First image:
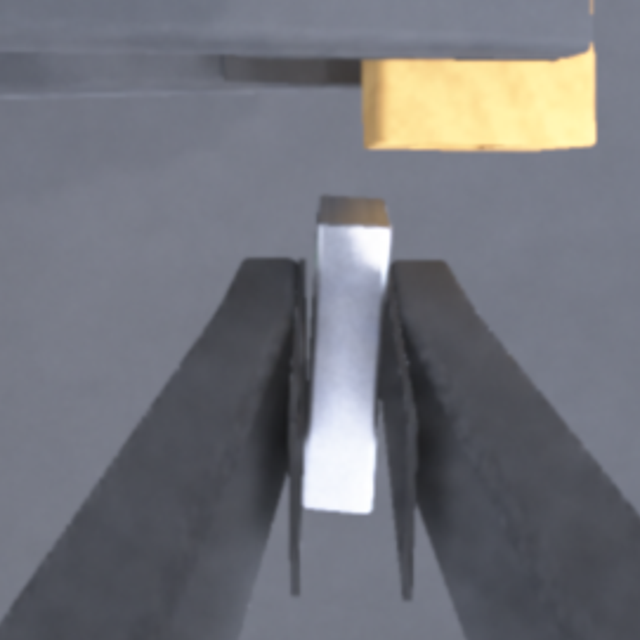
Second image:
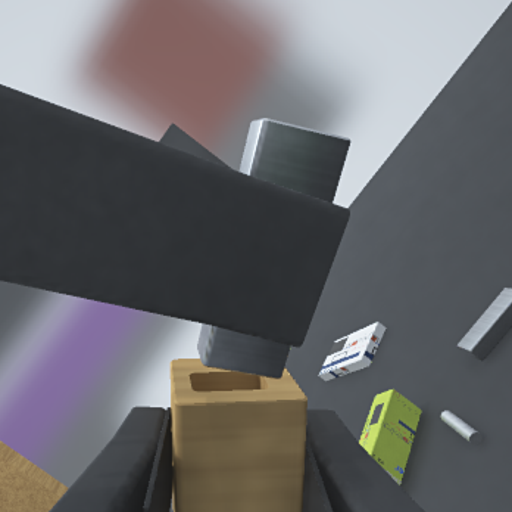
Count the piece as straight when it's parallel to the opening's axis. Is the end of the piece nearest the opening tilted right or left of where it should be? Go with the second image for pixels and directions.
left
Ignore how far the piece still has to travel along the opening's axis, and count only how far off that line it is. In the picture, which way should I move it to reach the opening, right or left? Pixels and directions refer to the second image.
left
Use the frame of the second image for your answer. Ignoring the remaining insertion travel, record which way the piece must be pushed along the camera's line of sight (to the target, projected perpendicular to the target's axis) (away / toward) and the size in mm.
Away, 14 mm
